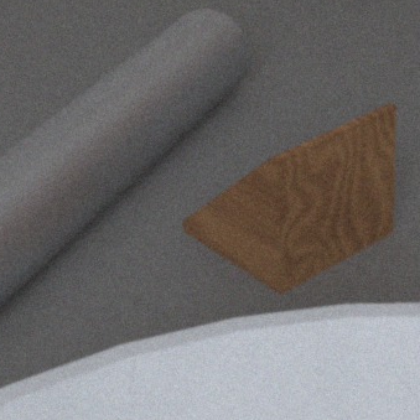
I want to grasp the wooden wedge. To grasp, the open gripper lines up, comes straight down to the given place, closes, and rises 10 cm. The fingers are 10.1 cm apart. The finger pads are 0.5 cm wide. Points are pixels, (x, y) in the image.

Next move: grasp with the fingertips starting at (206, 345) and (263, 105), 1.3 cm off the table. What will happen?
It slips out as the fingers close.
